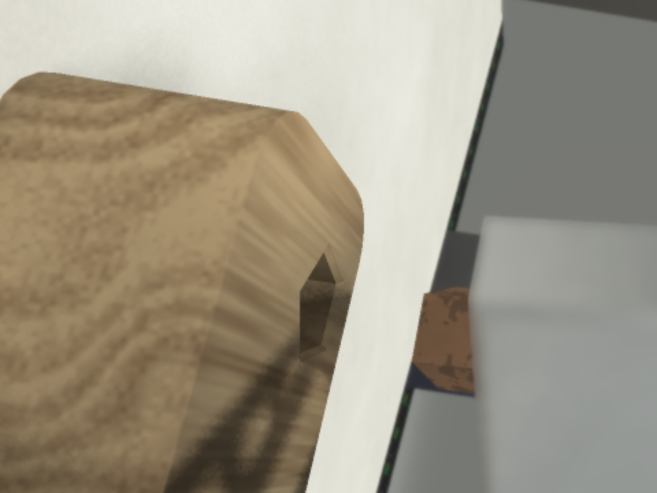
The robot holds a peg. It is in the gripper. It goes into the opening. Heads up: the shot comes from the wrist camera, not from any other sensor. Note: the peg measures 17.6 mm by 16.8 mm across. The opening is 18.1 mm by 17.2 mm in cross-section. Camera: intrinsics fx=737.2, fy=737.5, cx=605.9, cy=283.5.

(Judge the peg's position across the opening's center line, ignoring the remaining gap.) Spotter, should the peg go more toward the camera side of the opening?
No
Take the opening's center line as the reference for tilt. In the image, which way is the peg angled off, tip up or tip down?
Tip down
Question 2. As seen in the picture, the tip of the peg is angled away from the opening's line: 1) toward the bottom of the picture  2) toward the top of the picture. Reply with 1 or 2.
1
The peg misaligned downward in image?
Yes
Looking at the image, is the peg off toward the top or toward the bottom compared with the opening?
It's off toward the bottom of the image.
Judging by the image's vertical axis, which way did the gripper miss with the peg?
Down
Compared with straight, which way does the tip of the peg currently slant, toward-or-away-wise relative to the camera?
Away from the camera
